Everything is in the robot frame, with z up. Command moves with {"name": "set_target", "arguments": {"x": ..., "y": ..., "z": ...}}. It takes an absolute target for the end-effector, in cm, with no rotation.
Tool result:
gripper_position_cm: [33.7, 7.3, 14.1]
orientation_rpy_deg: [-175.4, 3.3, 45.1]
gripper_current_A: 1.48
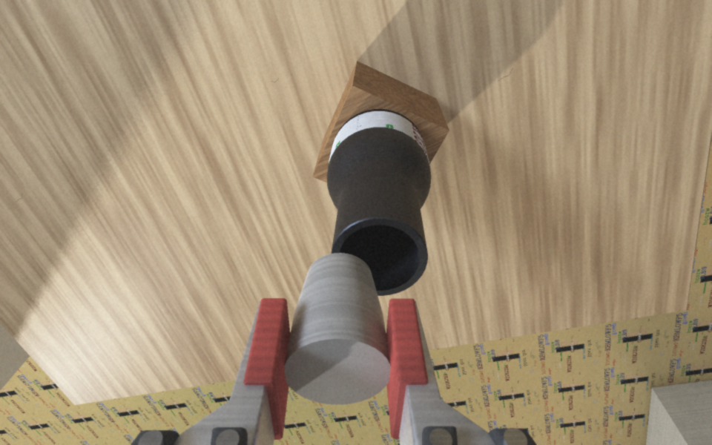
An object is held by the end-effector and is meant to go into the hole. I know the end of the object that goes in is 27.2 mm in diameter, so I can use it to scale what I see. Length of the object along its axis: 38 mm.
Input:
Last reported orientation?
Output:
[-175.4, 3.3, 45.1]

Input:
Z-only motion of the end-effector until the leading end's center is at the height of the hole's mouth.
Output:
{"name": "set_target", "arguments": {"x": 33.7, "y": 7.3, "z": 13.3}}
